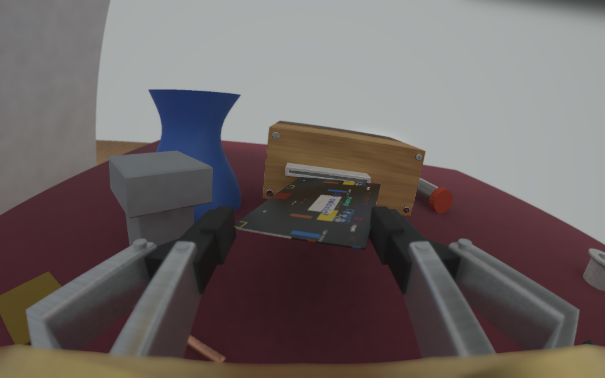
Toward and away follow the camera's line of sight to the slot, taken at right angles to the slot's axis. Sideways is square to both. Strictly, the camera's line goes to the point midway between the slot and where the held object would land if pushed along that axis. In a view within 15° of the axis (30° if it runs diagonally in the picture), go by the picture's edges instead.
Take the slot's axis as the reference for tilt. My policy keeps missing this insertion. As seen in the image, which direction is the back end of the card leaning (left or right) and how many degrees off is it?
Left, 17 degrees

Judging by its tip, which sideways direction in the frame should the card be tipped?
Left

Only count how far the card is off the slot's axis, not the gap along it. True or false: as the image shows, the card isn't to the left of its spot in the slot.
True

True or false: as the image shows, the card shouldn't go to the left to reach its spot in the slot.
False

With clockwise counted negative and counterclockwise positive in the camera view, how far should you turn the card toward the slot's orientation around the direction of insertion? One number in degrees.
-8°

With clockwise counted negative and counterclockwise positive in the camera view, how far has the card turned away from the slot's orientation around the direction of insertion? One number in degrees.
+8°

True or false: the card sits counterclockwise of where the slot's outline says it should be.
True.

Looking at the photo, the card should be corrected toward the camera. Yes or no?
Yes

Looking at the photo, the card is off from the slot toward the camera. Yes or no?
No
